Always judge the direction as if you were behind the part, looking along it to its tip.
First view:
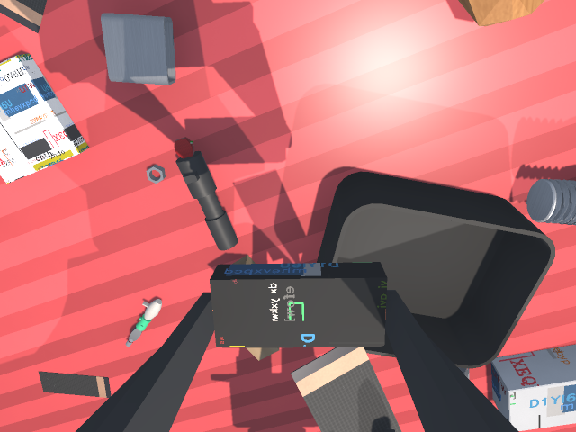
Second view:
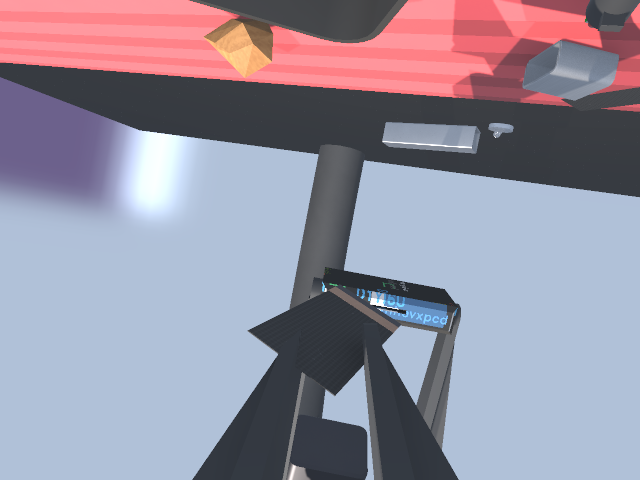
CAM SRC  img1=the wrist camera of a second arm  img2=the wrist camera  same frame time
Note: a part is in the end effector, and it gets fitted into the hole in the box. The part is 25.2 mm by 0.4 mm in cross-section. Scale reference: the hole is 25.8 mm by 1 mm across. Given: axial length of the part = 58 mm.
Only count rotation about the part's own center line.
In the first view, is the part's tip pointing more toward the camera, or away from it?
Toward
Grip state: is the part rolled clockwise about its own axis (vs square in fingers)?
Yes
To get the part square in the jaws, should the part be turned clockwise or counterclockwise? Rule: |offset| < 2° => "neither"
Counterclockwise
